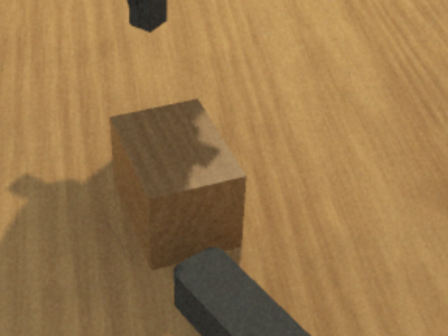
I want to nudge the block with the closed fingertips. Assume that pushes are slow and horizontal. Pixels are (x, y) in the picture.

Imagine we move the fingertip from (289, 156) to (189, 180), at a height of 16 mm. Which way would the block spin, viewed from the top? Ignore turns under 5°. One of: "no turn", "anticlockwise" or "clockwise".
anticlockwise
